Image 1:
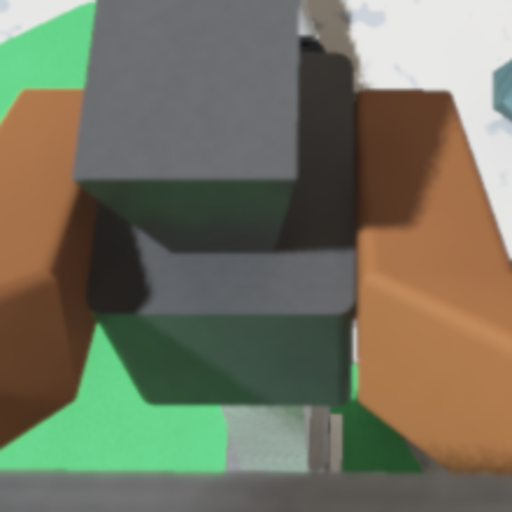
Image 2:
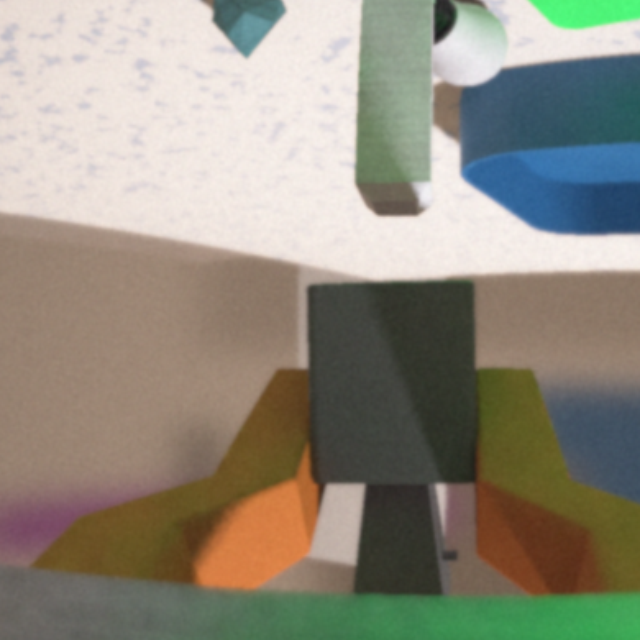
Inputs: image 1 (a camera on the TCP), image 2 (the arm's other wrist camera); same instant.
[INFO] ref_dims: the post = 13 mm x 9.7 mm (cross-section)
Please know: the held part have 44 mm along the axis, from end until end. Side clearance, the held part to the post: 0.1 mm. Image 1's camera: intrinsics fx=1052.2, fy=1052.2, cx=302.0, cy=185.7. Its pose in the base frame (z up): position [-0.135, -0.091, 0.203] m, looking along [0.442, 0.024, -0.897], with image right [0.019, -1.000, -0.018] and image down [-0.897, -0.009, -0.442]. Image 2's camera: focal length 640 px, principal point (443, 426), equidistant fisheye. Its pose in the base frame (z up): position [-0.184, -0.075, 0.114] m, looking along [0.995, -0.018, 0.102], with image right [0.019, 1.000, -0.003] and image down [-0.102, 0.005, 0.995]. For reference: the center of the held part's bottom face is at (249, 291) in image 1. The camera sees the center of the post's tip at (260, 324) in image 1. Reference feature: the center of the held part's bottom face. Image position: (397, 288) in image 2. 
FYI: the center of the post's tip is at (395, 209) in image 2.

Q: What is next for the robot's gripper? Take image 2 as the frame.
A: It's lined up and straight, so guide it straight on.

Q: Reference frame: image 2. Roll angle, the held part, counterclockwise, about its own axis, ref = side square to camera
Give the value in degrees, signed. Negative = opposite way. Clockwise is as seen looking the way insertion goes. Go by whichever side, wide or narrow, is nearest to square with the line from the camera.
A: 5
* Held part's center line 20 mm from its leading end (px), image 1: (231, 198)
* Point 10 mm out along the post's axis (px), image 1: (254, 292)
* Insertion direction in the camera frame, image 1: [0.02, 0.44, 0.90]
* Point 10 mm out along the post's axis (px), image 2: (395, 280)
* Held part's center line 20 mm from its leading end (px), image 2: (400, 436)
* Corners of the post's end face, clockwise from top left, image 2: (371, 201), (415, 201), (417, 216), (378, 216)
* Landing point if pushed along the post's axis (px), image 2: (398, 208)
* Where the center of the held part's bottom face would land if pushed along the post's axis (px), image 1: (256, 327)
